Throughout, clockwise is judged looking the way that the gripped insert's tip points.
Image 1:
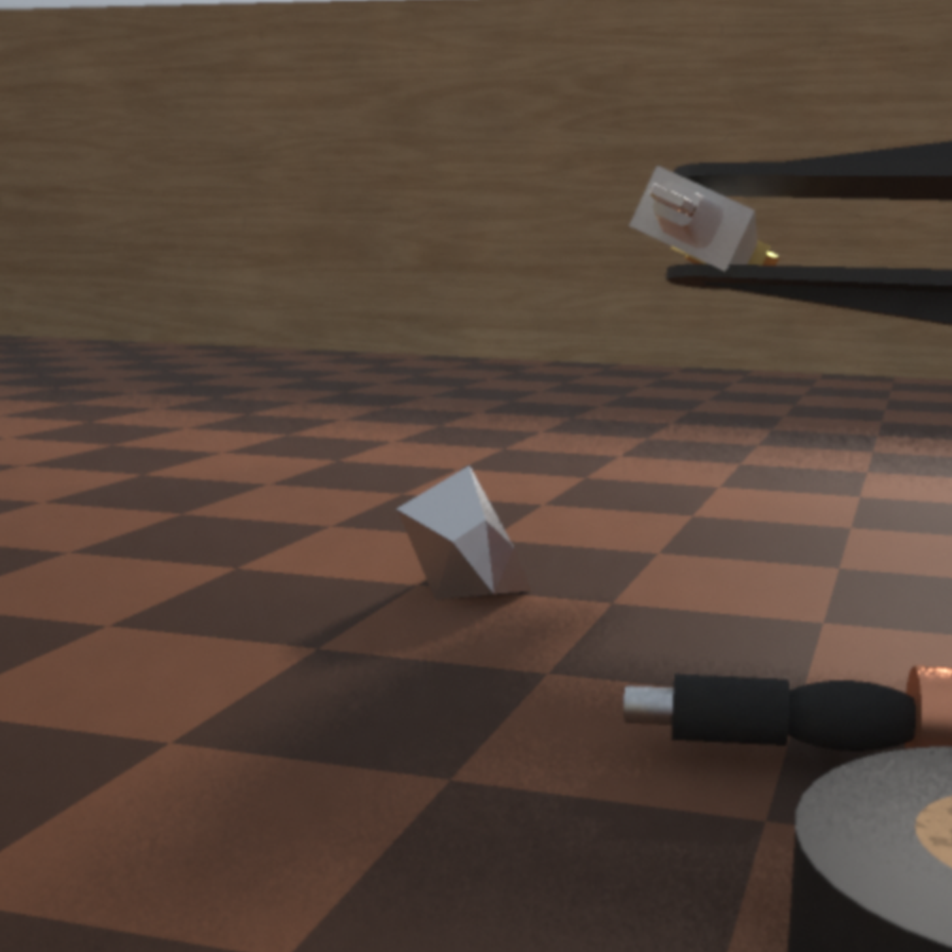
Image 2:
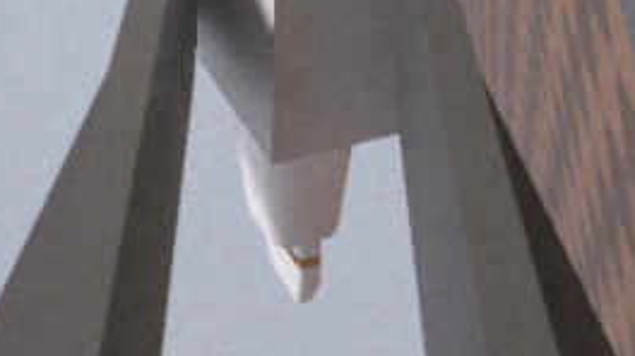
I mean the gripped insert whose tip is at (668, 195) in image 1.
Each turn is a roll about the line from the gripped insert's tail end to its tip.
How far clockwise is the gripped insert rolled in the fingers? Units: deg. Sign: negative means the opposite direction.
-22.7
